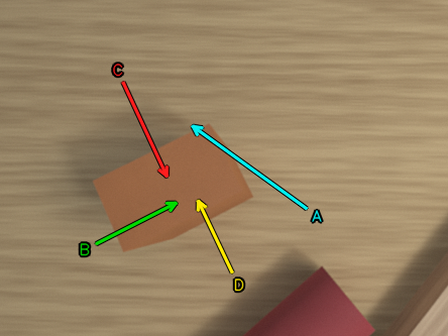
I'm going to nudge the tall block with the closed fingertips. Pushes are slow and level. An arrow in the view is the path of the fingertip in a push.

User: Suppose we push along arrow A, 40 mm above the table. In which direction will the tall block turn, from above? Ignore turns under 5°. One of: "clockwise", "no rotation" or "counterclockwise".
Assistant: counterclockwise
